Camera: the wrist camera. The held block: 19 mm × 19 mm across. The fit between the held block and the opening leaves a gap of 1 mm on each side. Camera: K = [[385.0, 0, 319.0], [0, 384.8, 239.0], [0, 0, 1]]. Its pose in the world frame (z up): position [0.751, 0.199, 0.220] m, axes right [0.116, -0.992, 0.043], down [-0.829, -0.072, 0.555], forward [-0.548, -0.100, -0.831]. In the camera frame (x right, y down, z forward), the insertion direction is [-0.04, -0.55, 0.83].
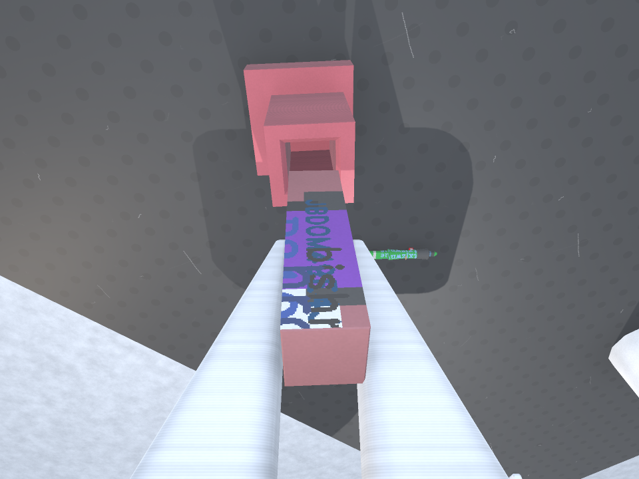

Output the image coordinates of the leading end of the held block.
[313, 192]
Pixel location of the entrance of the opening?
[311, 166]
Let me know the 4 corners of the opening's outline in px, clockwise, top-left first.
[284, 144], [335, 141], [336, 187], [288, 190]
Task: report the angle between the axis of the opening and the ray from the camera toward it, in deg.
23.1
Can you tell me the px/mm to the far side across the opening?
2.2
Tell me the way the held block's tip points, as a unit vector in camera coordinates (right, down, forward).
[-0.04, -0.55, 0.83]
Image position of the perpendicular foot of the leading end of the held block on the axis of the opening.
[312, 183]
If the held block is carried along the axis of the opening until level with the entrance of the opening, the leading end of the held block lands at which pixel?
[312, 175]
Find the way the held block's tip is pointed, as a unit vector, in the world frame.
[0.00, 0.00, -1.00]
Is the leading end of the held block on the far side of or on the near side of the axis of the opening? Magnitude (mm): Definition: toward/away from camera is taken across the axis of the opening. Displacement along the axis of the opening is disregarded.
4 mm to the far side
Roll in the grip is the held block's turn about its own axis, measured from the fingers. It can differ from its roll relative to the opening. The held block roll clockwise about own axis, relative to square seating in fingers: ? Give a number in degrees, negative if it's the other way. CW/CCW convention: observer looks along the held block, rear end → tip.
0.0
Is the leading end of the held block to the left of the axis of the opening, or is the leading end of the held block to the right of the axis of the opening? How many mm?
0 mm
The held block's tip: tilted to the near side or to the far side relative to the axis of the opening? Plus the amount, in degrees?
0.0°
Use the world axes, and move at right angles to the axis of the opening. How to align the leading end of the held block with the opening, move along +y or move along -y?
+y
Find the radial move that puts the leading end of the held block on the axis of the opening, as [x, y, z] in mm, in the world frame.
[3.9, 0.9, 0.0]
